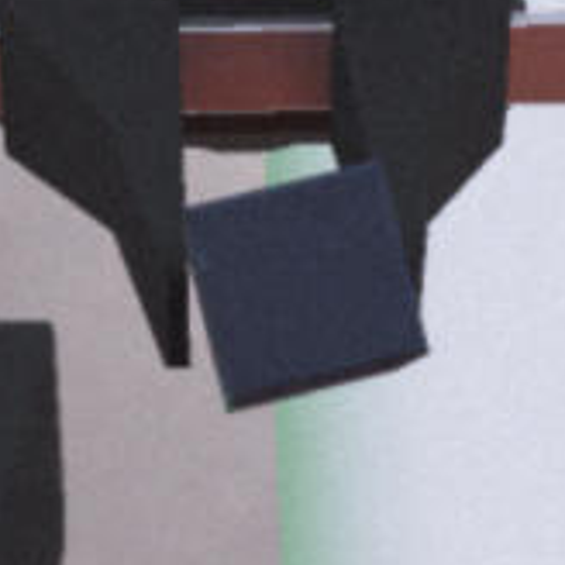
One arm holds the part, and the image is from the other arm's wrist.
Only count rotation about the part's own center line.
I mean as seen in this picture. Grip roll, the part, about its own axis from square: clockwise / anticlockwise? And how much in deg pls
Anticlockwise, 12°
